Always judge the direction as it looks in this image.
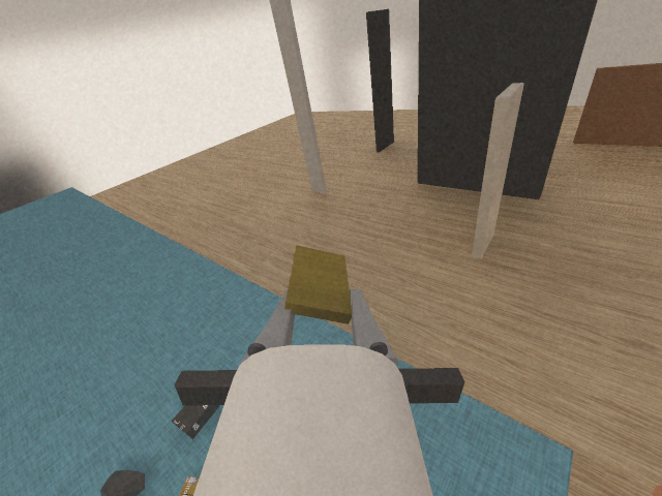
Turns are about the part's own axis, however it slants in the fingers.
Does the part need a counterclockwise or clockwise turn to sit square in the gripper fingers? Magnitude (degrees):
counterclockwise, 15.5°
